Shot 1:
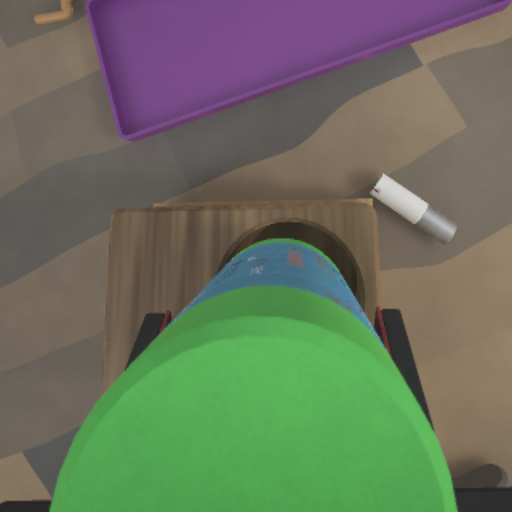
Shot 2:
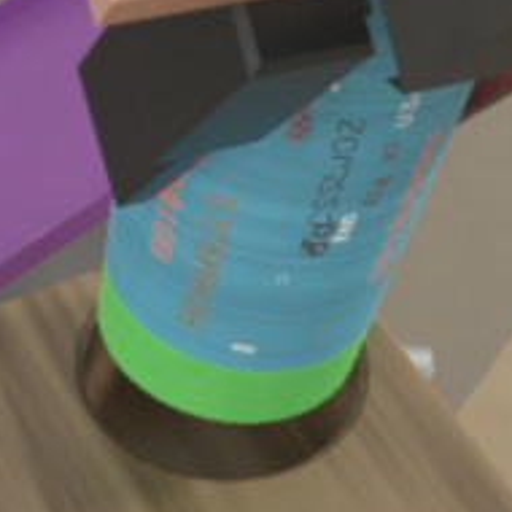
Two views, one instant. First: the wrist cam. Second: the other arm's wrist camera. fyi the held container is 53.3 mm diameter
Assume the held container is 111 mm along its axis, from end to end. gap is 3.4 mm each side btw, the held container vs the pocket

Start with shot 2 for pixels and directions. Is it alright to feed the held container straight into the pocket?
Not yet. Tilt the held container's back end 6° left and 3° to the near side, pivoting on its leading end. Then push it straight in.
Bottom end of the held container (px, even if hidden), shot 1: [280, 308]
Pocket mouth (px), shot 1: [288, 295]
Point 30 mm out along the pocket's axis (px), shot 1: [277, 315]
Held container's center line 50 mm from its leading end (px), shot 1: [274, 358]
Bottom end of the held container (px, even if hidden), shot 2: [226, 327]
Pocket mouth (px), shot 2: [221, 360]
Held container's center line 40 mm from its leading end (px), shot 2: [270, 166]
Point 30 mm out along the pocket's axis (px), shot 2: [234, 258]
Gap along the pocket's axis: 13 mm
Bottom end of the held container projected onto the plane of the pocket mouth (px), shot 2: [220, 368]
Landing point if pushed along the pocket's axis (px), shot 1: [285, 300]

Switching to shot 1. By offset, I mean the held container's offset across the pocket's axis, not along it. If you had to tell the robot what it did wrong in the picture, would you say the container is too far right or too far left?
I'd say it's too far left.

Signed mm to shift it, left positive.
-1 mm

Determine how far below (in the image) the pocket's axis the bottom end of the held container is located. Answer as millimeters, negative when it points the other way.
2

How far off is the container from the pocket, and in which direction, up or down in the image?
2 mm down
